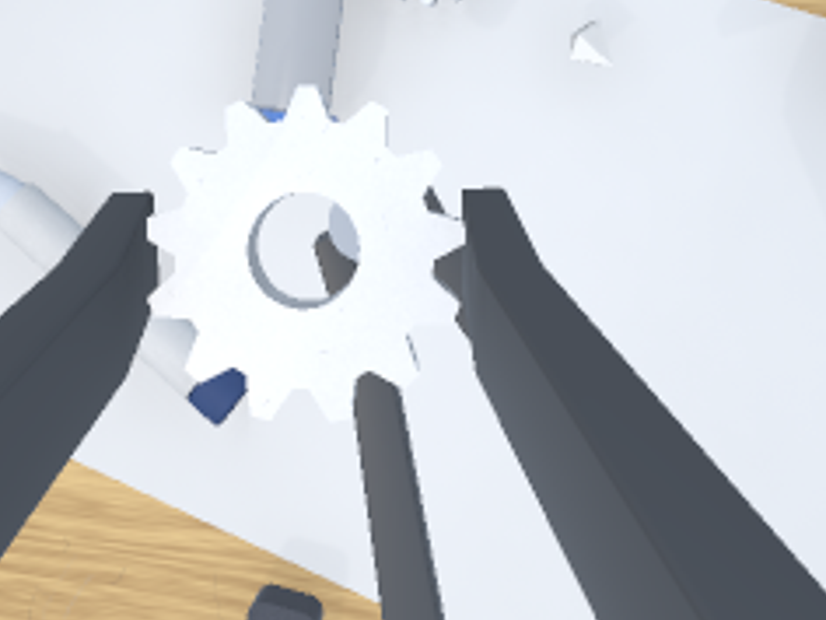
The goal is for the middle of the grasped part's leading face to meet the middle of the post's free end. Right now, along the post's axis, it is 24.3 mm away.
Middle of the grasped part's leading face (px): (310, 244)
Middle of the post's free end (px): (365, 223)
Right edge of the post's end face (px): (402, 223)
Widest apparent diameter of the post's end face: 77 px
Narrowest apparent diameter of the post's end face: 74 px
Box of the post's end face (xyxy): [328, 185, 402, 262]
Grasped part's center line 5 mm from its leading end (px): (306, 247)
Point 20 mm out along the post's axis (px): (359, 236)
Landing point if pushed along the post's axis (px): (324, 228)
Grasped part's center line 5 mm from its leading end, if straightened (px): (306, 248)
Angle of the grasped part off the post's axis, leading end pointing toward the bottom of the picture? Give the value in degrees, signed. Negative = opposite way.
2
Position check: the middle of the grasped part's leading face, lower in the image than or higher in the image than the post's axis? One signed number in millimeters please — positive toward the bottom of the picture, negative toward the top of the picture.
0.8
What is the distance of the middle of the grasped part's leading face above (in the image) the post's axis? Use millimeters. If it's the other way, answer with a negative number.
-0.8
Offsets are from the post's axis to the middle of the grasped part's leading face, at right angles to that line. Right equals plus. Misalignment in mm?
-7.0 mm
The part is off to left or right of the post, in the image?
Left
